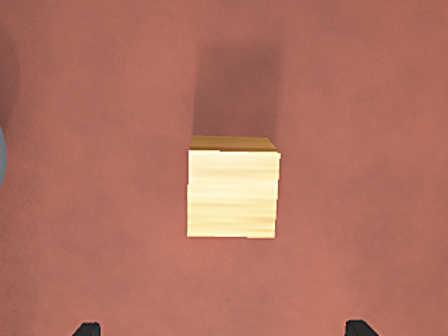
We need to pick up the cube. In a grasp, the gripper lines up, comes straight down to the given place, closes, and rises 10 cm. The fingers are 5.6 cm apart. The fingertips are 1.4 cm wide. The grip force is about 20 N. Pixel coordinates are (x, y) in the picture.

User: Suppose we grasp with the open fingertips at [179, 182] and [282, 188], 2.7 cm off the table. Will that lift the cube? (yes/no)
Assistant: yes
